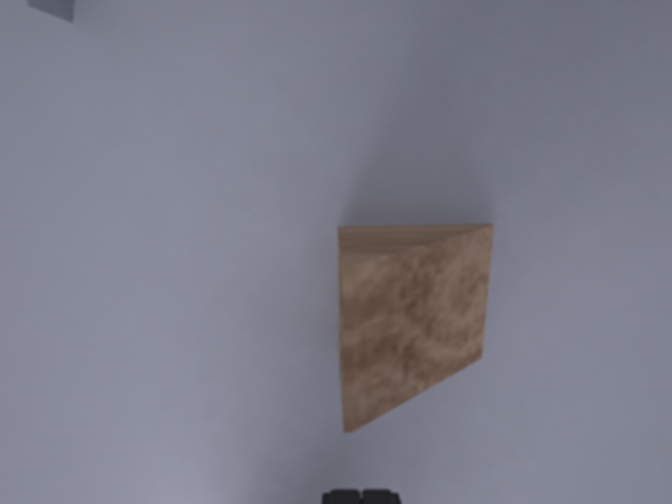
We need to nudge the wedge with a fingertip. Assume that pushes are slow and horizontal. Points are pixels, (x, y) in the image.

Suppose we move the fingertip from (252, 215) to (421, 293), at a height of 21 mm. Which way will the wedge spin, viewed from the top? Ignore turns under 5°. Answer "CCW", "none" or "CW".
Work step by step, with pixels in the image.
In the image, it goes mostly right.
The center of mass is at (396, 310). Projected to the push's height, it's at (399, 318).
The push's line passes above the center of mass.
Pushing right, above the center of mass, turns it clockwise.
Answer: CW
